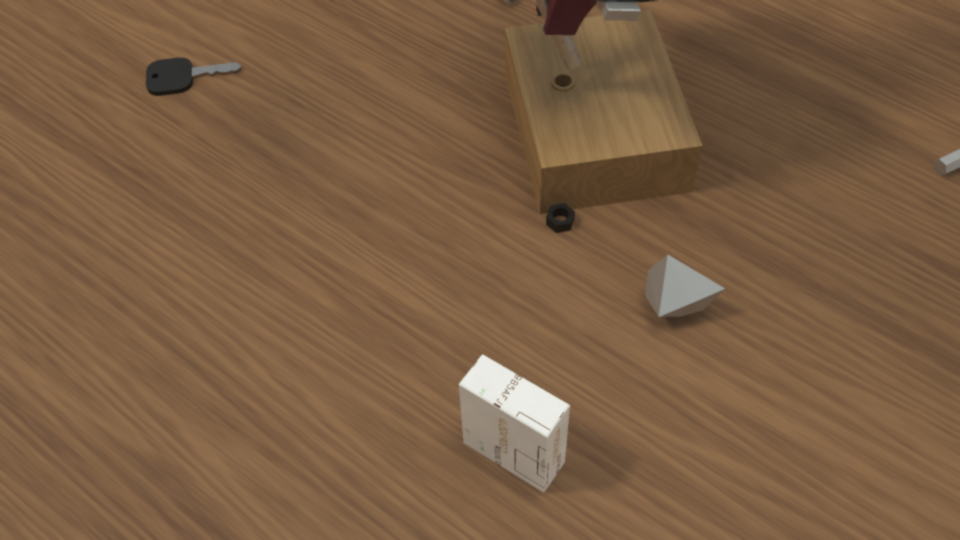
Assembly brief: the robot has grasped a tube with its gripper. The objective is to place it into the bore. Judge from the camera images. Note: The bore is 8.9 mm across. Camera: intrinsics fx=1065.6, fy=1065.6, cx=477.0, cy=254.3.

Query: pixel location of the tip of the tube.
(573, 63)
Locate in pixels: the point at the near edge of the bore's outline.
(562, 86)
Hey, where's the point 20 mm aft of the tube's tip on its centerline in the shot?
(559, 33)
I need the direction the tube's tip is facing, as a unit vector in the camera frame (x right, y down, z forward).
[0.39, 0.59, 0.71]
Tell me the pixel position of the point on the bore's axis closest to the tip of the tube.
(564, 56)
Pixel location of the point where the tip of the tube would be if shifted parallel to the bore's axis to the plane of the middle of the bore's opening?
(571, 87)
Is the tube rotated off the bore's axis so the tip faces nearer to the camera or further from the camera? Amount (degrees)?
Nearer, 2°
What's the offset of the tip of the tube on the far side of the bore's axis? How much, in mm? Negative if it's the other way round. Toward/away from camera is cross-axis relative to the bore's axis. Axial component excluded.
-4.5
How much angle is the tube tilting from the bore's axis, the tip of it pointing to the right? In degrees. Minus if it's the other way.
21
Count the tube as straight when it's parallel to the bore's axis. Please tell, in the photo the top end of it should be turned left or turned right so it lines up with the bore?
right
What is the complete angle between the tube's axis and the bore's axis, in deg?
21°
